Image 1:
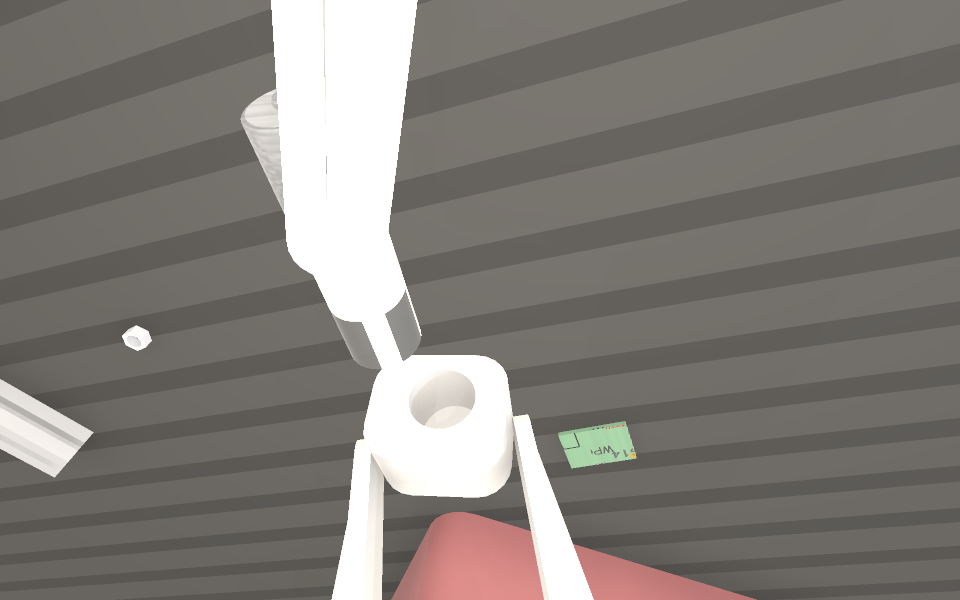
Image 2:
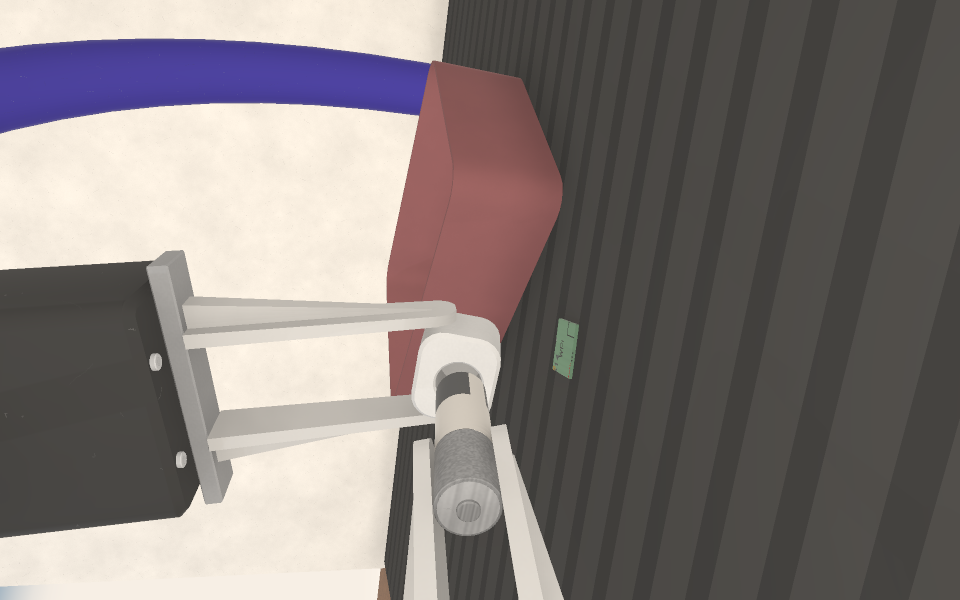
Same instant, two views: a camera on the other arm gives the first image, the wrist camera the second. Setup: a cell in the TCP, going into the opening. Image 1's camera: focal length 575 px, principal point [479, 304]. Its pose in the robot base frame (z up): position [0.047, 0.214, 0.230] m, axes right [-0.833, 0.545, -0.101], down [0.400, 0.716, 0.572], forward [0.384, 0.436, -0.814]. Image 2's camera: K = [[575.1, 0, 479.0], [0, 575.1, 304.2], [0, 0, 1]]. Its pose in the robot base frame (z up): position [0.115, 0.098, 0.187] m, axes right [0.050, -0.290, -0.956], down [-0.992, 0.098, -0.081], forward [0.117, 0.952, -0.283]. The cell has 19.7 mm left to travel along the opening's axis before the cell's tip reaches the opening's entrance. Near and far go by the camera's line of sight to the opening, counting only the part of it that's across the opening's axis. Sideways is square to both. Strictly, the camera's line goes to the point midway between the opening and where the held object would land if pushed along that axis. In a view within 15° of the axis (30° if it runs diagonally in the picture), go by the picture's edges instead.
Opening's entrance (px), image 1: [441, 396]
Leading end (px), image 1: [386, 341]
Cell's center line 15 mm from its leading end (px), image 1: [364, 287]
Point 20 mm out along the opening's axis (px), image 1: [424, 342]
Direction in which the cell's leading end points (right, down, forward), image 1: [0.15, 0.70, 0.70]
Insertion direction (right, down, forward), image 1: [0.12, 0.65, 0.75]
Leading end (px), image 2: [460, 393]
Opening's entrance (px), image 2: [458, 384]
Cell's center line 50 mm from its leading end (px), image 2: [468, 508]
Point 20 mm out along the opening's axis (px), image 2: [454, 417]
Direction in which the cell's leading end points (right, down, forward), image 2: [-0.06, -0.32, 0.95]
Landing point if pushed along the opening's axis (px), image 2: [464, 363]
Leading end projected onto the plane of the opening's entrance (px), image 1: [407, 394]
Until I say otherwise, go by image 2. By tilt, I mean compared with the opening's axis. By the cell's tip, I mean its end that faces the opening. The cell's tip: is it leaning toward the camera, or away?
away
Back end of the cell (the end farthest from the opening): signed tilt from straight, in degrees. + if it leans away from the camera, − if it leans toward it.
-1.9°
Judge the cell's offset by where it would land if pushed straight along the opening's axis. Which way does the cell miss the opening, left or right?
right
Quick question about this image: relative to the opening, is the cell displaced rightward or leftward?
It's displaced rightward.
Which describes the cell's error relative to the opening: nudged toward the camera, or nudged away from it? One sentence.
It's nudged toward the camera.
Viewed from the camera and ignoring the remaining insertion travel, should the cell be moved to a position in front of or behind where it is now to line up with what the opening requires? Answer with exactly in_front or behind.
behind
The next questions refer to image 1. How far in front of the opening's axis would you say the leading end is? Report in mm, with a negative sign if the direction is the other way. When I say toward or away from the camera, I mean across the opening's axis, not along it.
-3.6
